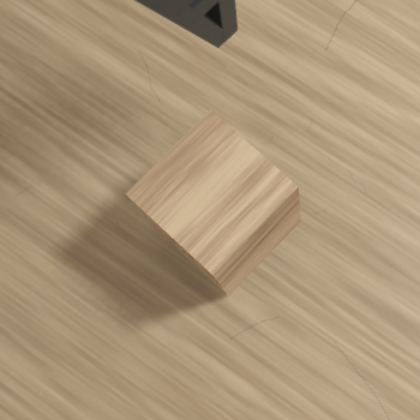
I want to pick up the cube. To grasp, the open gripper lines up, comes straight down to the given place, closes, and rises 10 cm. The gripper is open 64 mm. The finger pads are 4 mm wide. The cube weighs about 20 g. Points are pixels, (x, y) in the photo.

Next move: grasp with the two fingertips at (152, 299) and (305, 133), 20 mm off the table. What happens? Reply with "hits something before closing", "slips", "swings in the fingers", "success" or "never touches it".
success
